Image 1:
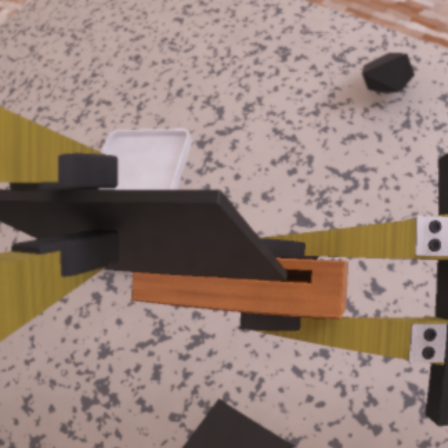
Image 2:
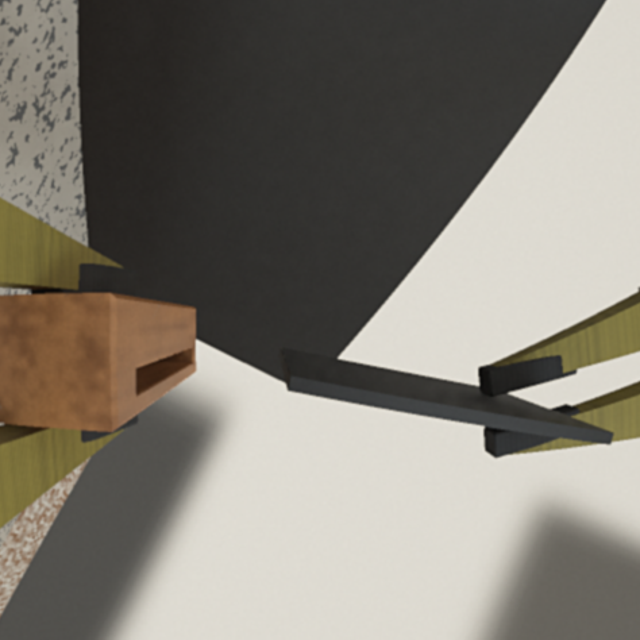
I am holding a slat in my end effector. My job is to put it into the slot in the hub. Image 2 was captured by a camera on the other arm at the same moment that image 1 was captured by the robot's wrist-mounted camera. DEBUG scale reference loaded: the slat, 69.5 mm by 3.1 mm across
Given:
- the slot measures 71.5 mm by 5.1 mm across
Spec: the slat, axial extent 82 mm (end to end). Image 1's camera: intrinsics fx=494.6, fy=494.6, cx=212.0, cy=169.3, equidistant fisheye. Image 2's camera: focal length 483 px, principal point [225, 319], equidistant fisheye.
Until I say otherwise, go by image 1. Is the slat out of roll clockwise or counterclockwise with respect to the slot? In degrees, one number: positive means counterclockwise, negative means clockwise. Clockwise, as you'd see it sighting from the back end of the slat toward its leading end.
1
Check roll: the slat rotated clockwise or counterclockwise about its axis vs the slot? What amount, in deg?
Counterclockwise, 1°
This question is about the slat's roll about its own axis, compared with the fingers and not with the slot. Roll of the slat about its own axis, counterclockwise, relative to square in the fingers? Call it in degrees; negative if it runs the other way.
0
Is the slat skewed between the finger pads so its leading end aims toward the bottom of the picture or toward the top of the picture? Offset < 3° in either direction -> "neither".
Down
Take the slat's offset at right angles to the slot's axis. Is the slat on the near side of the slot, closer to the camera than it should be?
No
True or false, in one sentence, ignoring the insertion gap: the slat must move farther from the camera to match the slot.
False, it must not move farther from the camera.
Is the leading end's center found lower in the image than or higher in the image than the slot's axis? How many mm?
Higher, 0.1 mm
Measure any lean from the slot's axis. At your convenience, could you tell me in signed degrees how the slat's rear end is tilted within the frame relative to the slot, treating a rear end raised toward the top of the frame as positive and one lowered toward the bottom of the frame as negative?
+11°
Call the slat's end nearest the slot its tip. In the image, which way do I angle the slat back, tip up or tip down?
Tip up
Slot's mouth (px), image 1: [224, 271]
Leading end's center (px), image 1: [190, 272]
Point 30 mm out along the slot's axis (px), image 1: [200, 272]
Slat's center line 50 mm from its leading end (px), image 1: [129, 235]
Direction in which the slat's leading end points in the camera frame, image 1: [0.29, 0.38, 0.88]
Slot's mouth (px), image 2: [172, 364]
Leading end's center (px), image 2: [282, 363]
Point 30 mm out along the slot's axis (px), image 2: [287, 365]
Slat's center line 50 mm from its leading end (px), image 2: [454, 396]
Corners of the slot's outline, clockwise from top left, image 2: [136, 368], [193, 347], [193, 362], [136, 395]
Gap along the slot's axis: 28.9 mm
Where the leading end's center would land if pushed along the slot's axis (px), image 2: [175, 362]
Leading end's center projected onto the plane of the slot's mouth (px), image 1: [215, 271]
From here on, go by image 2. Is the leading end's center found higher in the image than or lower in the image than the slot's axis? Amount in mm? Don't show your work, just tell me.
Higher, 0.6 mm
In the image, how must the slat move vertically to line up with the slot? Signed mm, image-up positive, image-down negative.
-0.6 mm
